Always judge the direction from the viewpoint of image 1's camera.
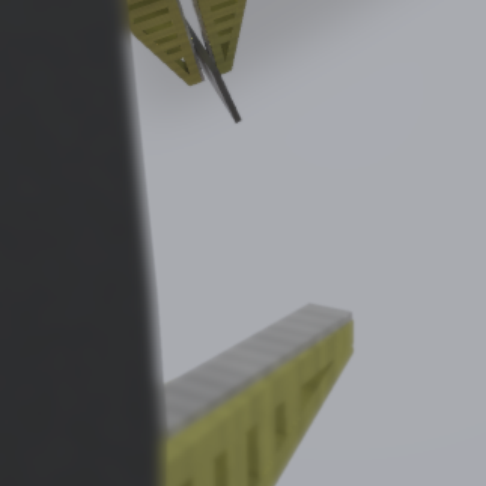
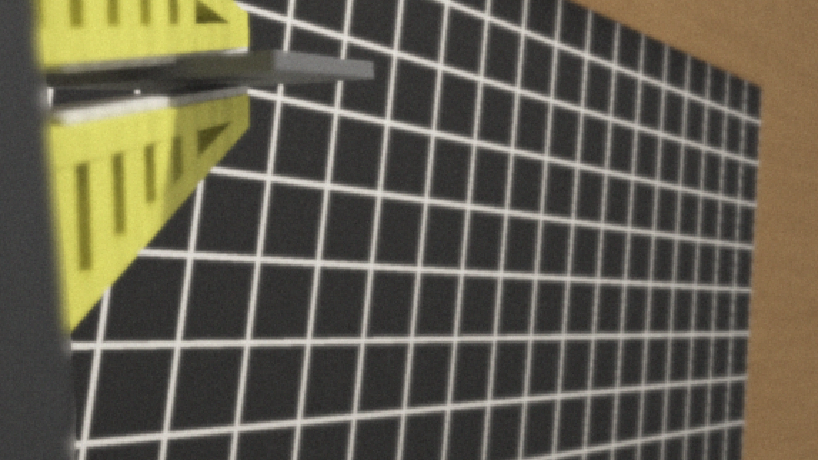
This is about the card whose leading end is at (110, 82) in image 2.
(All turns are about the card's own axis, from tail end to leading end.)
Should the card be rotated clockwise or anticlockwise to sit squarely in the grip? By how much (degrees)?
6° clockwise
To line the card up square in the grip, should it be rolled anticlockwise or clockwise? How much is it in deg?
6° clockwise
